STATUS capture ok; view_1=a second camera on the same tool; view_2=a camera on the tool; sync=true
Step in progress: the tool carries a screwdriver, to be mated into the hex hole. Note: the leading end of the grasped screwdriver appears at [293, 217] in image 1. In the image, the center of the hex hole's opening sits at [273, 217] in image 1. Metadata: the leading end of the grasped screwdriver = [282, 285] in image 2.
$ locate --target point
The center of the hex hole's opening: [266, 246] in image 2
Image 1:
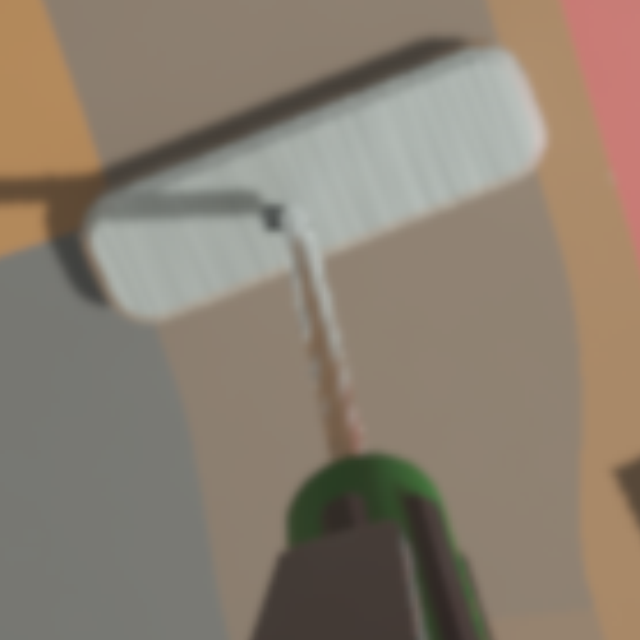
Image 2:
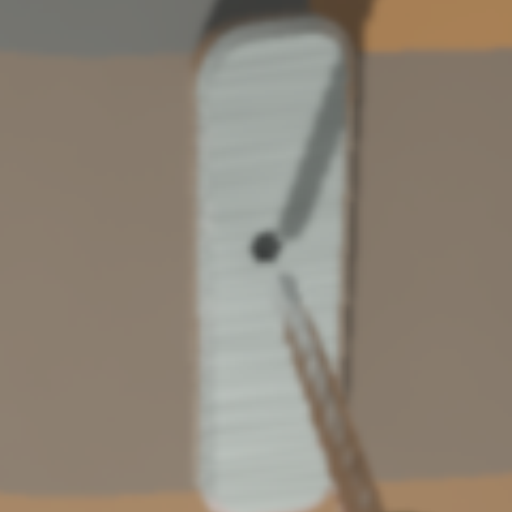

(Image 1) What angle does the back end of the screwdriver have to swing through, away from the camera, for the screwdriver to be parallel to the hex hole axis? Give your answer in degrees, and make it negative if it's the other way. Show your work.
Tip at [293, 217]
50 mm back along its center line: [336, 401]
If it were straight, that would be at [284, 360]
The difference has a component of 38.9 px away from the camera
At about 8.94 px/mm, that's 38.9 / 8.94 = 4.4 mm
Its back end leans asin(4.4 / 50) = 5° that way, so its tip points toward the camera
Final answer: -5
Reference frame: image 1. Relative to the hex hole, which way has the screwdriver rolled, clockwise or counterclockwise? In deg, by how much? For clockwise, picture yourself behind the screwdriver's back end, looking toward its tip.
Hard to tell from this view: probably between 33° clockwise and 2° counterclockwise. I'd look again from closer, or from another side.
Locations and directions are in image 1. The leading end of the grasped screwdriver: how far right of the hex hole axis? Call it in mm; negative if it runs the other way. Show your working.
Tip at [293, 217], hex hole at [273, 217]
Gap along the axis ≈ 5.8 mm
Pushed straight in, it lands at [294, 204]
Its miss has a component of 19.8 px right
Scale that way ≈ 7.31 px/mm
Offset = 19.8 / 7.31 = 2.7 mm
Final answer: 2.7
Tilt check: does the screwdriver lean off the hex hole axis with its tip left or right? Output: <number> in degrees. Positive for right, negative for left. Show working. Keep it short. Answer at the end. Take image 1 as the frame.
Tip at [293, 217]
50 mm back along its center line: [336, 401]
If it were straight, that would be at [284, 360]
The difference has a component of 56.5 px right
At about 9.51 px/mm, that's 56.5 / 9.51 = 5.9 mm
Its back end leans asin(5.9 / 50) = 7° that way, so its tip points left
Final answer: -7
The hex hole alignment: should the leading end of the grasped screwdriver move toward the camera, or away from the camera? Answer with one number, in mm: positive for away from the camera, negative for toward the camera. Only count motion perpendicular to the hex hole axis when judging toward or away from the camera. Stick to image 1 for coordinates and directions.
2.1
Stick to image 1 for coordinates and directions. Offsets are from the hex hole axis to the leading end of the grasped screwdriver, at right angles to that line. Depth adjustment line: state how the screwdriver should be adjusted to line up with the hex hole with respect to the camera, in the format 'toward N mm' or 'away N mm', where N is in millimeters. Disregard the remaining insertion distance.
away 2.1 mm
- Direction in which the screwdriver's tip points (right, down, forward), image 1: [-0.14, -0.34, 0.93]
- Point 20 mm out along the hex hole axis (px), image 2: [310, 292]
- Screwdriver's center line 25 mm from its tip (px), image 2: [311, 366]
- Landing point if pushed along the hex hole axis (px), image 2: [270, 272]
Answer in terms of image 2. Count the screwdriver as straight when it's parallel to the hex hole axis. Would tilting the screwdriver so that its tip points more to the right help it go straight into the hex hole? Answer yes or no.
no
